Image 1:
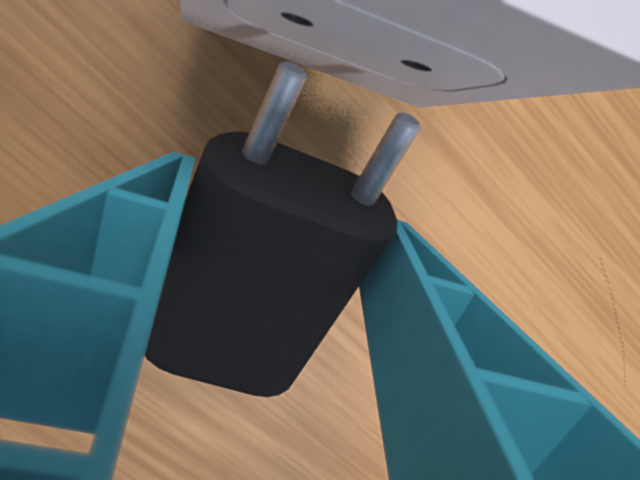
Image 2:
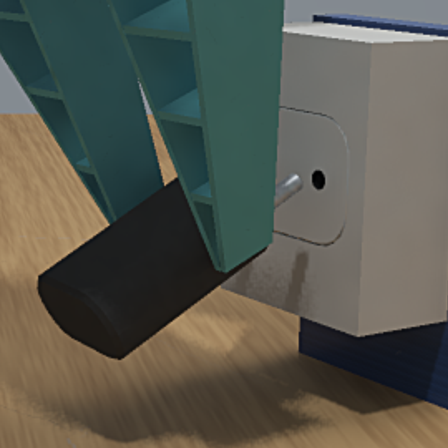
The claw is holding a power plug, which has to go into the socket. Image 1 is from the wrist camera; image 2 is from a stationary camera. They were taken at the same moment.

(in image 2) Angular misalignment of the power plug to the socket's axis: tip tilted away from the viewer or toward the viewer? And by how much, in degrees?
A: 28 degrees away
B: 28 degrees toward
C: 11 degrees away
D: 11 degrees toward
D

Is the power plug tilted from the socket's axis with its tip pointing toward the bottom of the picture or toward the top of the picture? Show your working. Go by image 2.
Tip at (273, 173)
50 mm back along its center line: (115, 289)
If it were straight, that would be at (102, 190)
The difference has a component of 101.5 px toward the bottom of the picture
At about 4.42 px/mm, that's 101.5 / 4.42 = 23.0 mm
Its rear end leans asin(23.0 / 50) = 27° that way, so its tip points toward the top of the picture
Final answer: Up

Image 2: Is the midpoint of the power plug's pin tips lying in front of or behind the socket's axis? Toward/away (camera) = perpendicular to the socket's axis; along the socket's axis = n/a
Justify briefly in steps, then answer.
Image 2: tip at (273, 173), socket at (292, 173)
Image 1: tip at (354, 94), socket at (358, 43)
Let g be the gap along the axis, d the offset away from image 2's camera, and s the offset downward in image 2
s ≈ -0.5 mm
In image 2 it looks 4.4 mm out along the axis: 0.76 g + 0.65 d = 4.4
In image 1 it looks 1.6 mm across the axis (right is positive): -1.0 d - 0.01 s = 1.6
Solving: g = 7.2 mm, d = -1.6 mm
Final answer: In front

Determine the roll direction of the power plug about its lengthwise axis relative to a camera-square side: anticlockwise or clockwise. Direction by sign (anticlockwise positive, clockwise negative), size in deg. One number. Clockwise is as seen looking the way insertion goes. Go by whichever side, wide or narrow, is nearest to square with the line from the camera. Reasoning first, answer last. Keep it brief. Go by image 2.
Across its tip, its midline runs from (270, 166) to (277, 180)
Square to the camera, that would run from (268, 166) to (279, 180)
So it's rolled about 29° clockwise
Final answer: -29
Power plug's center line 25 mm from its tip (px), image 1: (287, 220)
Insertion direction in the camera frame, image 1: [0.30, -0.95, -0.13]
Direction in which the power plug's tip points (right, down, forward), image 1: [0.42, -0.71, -0.56]
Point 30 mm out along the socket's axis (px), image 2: (194, 183)
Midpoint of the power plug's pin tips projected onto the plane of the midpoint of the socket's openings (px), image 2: (296, 171)
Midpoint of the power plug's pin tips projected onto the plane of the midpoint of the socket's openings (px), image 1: (369, 46)
